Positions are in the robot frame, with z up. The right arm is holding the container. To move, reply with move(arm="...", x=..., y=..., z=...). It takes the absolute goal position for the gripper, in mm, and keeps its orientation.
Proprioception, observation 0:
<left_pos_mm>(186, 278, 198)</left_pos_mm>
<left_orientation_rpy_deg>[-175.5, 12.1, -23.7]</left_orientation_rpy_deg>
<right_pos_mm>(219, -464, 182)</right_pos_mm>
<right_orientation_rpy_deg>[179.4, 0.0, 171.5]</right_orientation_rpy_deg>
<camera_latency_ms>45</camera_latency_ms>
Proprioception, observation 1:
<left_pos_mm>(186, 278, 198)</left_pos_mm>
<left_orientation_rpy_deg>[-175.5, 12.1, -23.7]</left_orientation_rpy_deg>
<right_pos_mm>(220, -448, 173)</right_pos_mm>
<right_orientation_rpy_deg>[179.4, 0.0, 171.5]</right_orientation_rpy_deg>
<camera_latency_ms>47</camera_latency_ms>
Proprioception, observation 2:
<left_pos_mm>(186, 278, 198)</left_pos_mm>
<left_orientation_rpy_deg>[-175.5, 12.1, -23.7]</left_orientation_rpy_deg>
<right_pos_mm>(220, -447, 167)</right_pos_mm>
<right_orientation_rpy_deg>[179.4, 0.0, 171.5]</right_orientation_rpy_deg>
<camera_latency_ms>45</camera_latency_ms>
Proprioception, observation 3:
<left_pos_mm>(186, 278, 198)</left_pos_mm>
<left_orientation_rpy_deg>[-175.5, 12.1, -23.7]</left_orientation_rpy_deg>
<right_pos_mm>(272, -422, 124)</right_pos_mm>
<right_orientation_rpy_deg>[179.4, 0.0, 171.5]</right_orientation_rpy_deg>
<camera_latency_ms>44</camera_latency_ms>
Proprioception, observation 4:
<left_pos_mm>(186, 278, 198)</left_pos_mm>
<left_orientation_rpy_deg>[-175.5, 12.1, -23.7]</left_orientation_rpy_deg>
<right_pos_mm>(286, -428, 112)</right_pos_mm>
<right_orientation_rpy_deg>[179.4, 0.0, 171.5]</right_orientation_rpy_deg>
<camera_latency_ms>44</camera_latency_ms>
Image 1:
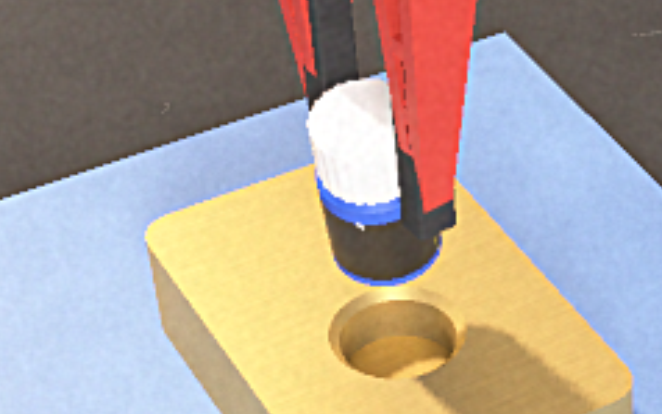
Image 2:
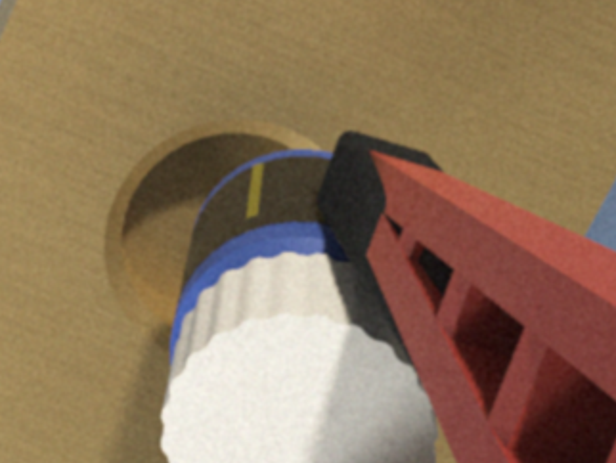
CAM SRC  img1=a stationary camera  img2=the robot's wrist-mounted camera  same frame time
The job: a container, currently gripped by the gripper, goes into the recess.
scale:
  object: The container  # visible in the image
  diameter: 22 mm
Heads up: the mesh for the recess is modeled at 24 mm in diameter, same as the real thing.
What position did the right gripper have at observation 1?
(220, -448, 173)
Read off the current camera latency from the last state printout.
44 ms
